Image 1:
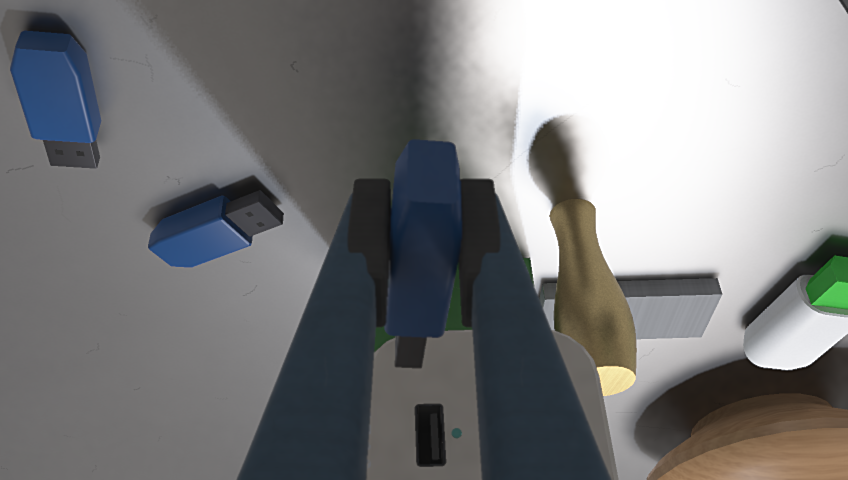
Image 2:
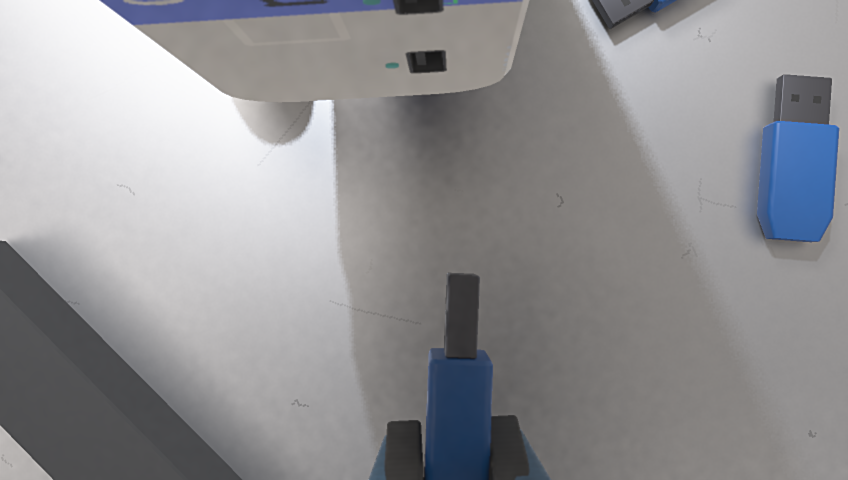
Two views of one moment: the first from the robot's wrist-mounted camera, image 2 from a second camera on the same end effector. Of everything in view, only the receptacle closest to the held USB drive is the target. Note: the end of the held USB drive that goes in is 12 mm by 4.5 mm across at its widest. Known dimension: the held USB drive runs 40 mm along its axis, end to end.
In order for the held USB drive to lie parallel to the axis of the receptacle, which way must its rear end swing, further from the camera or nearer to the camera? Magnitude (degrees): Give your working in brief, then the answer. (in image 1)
If it were straight, the held USB drive would be seen about 32° from end-on
It's seen about 33° from end-on
Its rear end leans 33 - 32 = 1° further from the camera, so its tip points nearer to the camera
Answer: 1 degree nearer
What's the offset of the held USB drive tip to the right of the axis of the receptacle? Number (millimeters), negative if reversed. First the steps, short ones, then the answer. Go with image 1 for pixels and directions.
Tip at [408, 337], receptacle at [430, 434]
Gap along the axis ≈ 31.6 mm
Pushed straight in, it lands at [410, 422]
Its miss has a component of 19.1 px to the left
Scale that way ≈ 5.11 px/mm
Offset = 19.1 / 5.11 = 3.7 mm
Answer: -3.7
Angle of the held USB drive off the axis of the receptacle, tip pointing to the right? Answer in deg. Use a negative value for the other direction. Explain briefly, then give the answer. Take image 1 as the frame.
Tip at [408, 337]
30 mm back along its center line: [424, 221]
If it were straight, that would be at [405, 224]
The difference has a component of 19.3 px to the right
At about 7.15 px/mm, that's 19.3 / 7.15 = 2.7 mm
Its rear end leans asin(2.7 / 30) = 5° that way, so its tip points to the left
Answer: -5
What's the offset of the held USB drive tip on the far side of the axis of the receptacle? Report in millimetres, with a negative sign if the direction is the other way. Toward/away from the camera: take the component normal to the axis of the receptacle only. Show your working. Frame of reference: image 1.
Image 1: tip at [408, 337], receptacle at [430, 434]
Image 2: tip at [462, 274], receptacle at [427, 62]
Let g be the gap along the axis, d the offset away from image 1's camera, and s the offset to the right in image 1
s ≈ -3.7 mm
In image 1 it looks 15.7 mm out along the axis: 0.43 g + 0.9 d + 0.02 s = 15.7
In image 2 it looks 31.3 mm out along the axis: 0.97 g + 0.24 d = 31.3
Solving: g = 31.7 mm, d = 2.4 mm
Answer: 2.4
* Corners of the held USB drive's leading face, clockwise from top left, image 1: [395, 307], [422, 308], [422, 369], [394, 368]
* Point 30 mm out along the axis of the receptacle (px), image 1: [431, 355]
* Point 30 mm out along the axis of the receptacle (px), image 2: [437, 264]
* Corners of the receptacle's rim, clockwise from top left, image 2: [408, 52], [442, 50], [443, 70], [413, 72]
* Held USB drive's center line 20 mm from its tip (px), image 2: [457, 407]
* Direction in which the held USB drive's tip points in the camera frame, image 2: [0.04, -1.00, 0.02]
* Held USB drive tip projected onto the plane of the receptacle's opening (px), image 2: [451, 65]
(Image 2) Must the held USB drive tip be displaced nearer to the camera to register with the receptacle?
Yes
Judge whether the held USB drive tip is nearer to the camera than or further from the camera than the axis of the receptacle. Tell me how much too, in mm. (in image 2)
2.6 mm further
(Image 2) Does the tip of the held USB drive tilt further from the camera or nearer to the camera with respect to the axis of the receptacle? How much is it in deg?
1 degree nearer
